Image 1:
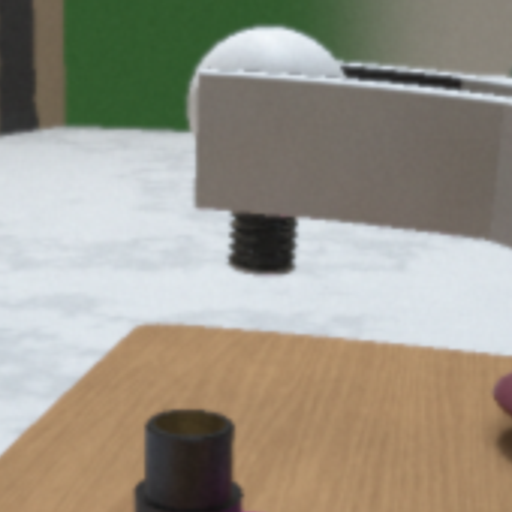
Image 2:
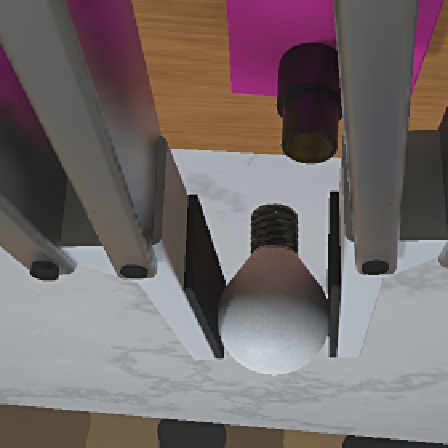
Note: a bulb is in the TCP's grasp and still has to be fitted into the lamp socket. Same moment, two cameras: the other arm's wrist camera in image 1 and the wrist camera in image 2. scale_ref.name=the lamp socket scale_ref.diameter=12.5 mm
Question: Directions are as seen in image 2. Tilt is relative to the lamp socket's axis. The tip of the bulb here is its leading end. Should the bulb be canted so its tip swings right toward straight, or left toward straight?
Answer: Right
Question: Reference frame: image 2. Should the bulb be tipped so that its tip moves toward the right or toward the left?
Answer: Its tip should move toward the right.
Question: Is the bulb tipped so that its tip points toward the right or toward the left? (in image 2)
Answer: Its tip points toward the left.
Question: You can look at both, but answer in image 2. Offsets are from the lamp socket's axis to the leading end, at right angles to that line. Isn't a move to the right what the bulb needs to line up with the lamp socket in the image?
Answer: Yes
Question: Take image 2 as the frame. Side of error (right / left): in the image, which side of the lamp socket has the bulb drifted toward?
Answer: Left
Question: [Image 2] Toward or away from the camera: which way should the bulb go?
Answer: Away from the camera
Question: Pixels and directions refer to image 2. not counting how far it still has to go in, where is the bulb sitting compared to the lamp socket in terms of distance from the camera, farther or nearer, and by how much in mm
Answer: nearer, 10.2 mm
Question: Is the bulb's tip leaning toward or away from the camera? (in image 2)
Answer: It's leaning away from the camera.
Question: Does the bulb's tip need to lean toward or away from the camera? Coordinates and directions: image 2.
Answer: It needs to lean toward the camera.
